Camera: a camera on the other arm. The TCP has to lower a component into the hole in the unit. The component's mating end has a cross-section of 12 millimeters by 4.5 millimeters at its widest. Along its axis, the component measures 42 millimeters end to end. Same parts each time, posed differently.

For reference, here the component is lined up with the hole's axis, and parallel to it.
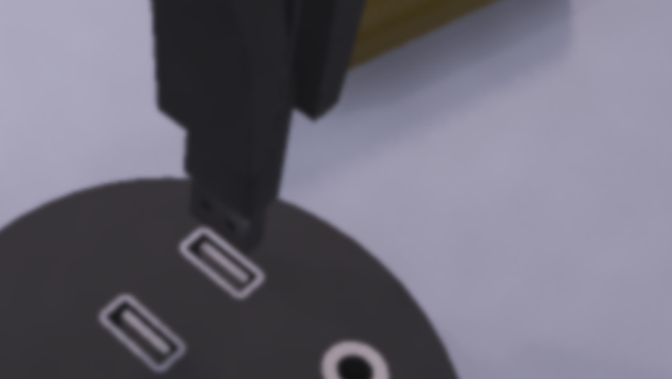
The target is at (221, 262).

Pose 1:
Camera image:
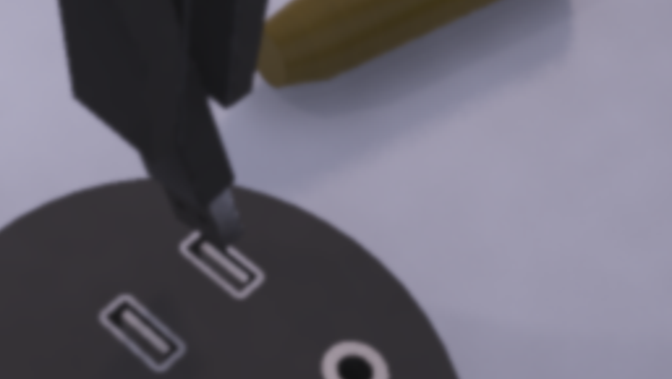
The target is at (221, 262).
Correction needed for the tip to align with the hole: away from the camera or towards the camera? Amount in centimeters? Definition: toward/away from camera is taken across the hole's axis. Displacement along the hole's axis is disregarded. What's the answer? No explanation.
0.12 cm towards
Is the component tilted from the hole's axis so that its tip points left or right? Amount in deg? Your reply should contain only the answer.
17.6° right
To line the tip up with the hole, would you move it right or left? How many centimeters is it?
0.25 cm right
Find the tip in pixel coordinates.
(209, 226)

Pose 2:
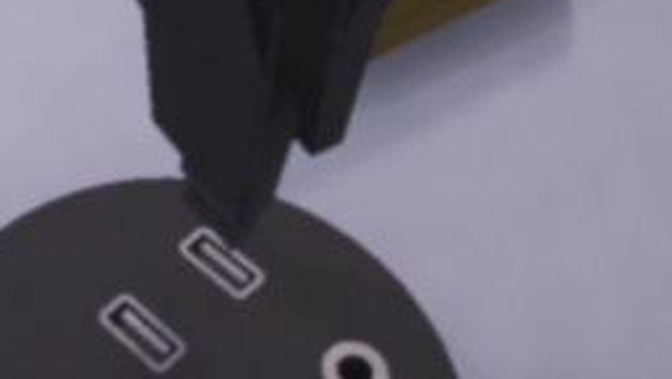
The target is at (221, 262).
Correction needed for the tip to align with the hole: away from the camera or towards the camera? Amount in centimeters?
0.16 cm towards
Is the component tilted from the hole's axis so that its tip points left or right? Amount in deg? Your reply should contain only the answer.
3.7° left
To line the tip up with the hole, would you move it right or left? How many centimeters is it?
0.15 cm right
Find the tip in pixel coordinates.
(216, 219)

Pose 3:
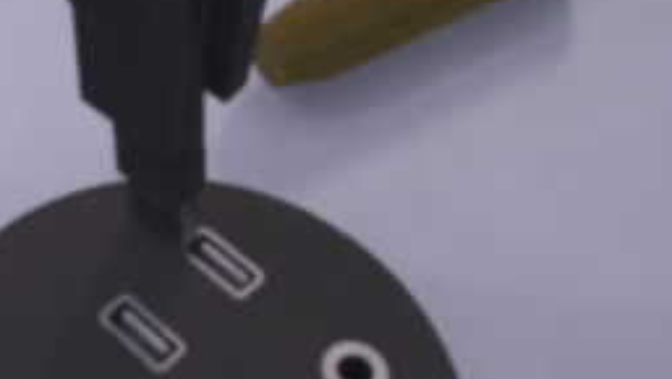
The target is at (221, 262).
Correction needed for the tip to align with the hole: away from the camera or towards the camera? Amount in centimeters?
0.53 cm towards
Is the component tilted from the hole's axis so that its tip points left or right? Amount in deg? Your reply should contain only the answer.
4.3° right
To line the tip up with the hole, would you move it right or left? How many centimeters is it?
1.01 cm right
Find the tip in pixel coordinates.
(163, 226)

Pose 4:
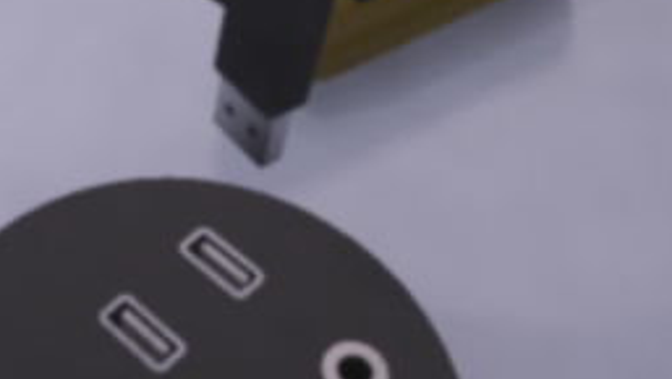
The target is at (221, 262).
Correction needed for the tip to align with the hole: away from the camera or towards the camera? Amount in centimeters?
0.68 cm towards
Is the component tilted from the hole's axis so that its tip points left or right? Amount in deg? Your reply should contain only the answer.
4.1° left
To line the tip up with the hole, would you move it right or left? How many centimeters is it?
0.16 cm left
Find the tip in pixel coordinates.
(246, 140)

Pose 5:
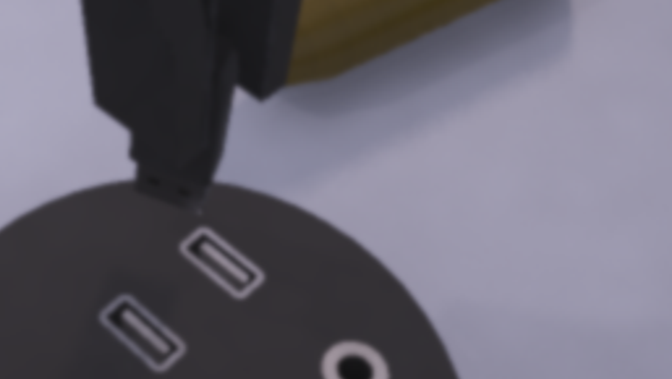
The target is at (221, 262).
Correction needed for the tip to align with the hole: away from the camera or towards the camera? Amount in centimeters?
0.78 cm towards
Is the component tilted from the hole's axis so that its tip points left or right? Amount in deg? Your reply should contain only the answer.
2.1° left
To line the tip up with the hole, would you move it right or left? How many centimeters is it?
0.93 cm right
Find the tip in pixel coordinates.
(171, 192)

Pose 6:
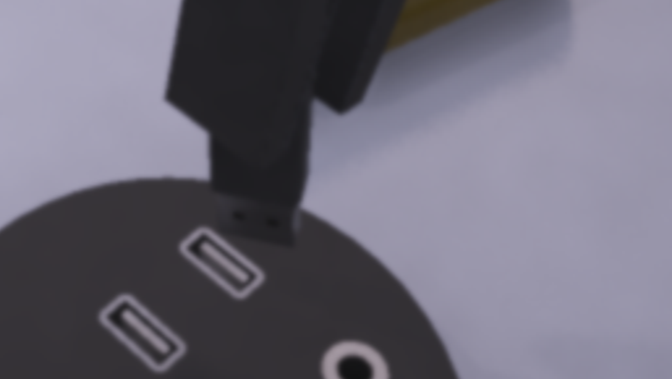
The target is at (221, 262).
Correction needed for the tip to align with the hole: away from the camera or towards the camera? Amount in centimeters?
0.05 cm away
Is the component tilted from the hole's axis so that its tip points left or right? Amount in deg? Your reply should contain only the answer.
4.7° right
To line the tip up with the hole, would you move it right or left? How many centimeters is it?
0.53 cm left
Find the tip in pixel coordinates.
(258, 230)

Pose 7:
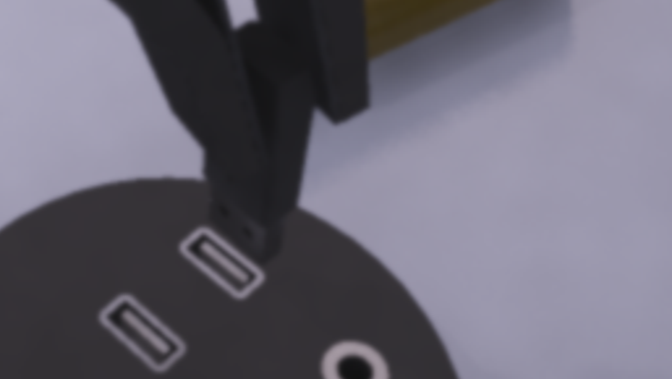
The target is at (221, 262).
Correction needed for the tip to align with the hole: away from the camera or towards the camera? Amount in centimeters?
0.26 cm away
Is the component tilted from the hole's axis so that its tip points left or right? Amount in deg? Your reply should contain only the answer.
0.6° right
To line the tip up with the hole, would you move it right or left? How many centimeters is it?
0.31 cm left
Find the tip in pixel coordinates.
(244, 235)
